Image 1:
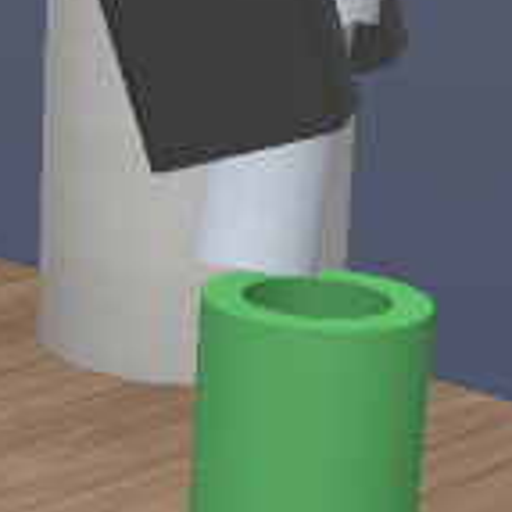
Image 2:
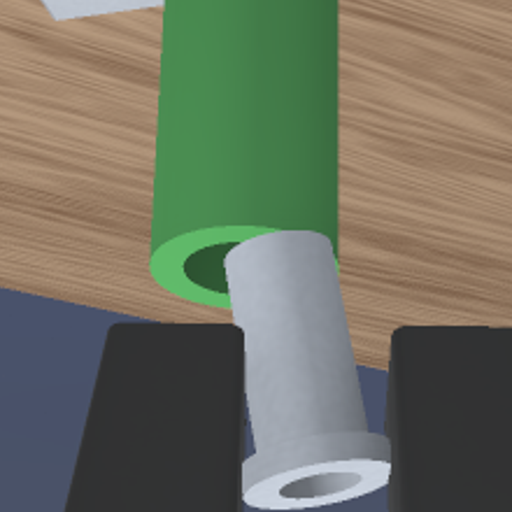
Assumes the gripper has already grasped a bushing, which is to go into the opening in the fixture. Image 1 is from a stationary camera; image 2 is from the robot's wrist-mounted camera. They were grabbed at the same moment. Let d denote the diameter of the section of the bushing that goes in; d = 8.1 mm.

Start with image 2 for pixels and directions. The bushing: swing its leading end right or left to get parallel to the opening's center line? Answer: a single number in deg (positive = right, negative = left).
+10.4
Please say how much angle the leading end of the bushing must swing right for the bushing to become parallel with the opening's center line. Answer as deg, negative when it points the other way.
+10.4
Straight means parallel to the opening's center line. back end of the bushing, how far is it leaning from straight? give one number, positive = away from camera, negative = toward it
+2.5°
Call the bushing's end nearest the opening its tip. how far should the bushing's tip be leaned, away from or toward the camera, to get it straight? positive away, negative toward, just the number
+2.5°
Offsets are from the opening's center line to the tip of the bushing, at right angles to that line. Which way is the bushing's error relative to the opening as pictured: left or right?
Right
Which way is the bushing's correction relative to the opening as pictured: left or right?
Left
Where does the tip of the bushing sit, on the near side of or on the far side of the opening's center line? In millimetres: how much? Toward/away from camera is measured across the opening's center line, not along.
Near side, 4.6 mm
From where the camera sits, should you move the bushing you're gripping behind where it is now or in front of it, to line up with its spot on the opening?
Behind
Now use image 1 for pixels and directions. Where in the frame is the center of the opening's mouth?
(317, 298)
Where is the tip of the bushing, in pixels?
(254, 265)
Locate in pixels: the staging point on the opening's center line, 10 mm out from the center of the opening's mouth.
(328, 138)
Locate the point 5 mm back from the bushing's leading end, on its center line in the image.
(265, 185)
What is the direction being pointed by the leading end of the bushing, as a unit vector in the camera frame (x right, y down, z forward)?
[-0.15, 0.96, 0.22]
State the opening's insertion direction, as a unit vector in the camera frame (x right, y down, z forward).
[-0.08, 0.92, 0.39]
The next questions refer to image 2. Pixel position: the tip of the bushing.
(278, 254)
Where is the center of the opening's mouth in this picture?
(244, 269)
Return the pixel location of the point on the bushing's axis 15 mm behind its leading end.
(313, 446)
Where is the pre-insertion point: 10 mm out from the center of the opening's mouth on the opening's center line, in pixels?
(241, 391)
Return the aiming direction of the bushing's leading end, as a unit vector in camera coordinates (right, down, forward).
[-0.17, -0.90, 0.39]
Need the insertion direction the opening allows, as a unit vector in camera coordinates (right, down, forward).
[0.00, -0.89, 0.45]
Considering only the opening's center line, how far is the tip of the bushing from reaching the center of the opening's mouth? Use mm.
0.9 mm
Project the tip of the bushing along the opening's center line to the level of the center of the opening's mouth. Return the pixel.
(278, 243)
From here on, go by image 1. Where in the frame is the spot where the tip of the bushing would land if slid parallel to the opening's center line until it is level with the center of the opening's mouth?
(253, 279)
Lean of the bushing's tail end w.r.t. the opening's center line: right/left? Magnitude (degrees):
Right, 4.3 deg
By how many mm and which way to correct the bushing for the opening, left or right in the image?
4.0 mm right
